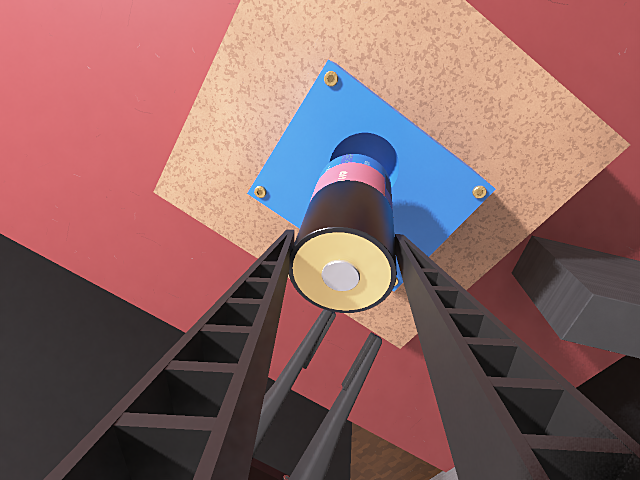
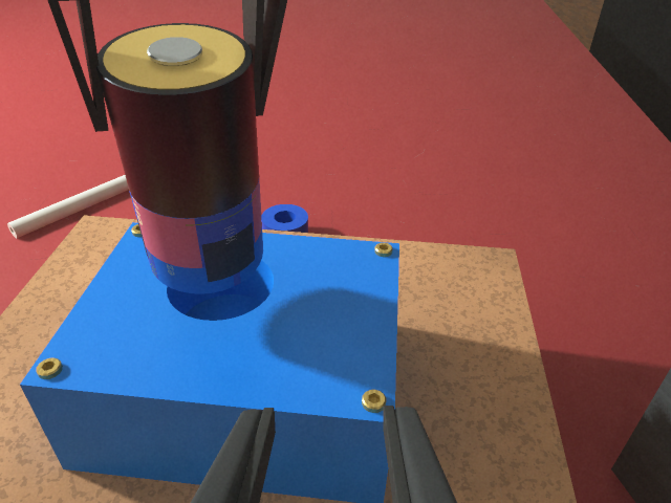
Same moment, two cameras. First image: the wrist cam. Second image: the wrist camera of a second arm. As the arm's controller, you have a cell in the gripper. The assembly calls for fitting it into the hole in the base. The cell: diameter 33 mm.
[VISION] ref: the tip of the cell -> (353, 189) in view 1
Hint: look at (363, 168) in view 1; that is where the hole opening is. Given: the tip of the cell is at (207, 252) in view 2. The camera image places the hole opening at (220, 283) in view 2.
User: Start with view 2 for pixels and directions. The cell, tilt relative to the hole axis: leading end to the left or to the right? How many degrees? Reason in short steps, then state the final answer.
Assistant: Leading end at (207, 252)
50 mm back along its center line: (182, 99)
If it were straight, that would be at (181, 86)
The difference has a component of 0.1 px to the left
At about 4.38 px/mm, that's 0.1 / 4.38 = 0.0 mm
Its tail end leans asin(0.0 / 50) = 0° that way
=> 0 deg
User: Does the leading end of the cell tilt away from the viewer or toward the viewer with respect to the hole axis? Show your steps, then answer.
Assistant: Leading end at (207, 252)
50 mm back along its center line: (182, 99)
If it were straight, that would be at (181, 86)
The difference has a component of 10.9 px toward the viewer
At about 1.63 px/mm, that's 10.9 / 1.63 = 6.7 mm
Its tail end leans asin(6.7 / 50) = 8° that way, so its leading end points away from the viewer
=> away
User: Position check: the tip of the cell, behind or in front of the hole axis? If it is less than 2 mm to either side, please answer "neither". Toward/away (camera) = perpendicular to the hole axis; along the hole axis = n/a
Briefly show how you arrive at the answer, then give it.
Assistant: View 2: leading end at (207, 252), hole at (220, 283)
View 1: leading end at (353, 189), hole at (363, 168)
Let g be the gap along the axis, d the offset away from view 2's camera, and s the offset to the right in view 2
s ≈ -2.7 mm
In view 2 it looks 9.7 mm out along the axis: 0.76 g + 0.65 d + 0.01 s = 9.7
In view 1 it looks 9.0 mm out along the axis: 0.24 g - 0.93 d + 0.26 s = 9.0
Solving: g = 17.8 mm, d = -5.8 mm
=> in front
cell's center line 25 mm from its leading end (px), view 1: (349, 216)
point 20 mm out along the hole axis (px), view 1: (363, 179)
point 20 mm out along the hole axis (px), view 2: (213, 232)
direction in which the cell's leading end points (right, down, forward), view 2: [-0.05, 0.70, 0.71]
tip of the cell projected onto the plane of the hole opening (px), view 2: (213, 296)
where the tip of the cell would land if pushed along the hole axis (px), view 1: (354, 178)
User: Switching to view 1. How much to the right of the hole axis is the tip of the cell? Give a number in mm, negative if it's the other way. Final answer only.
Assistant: -4.0
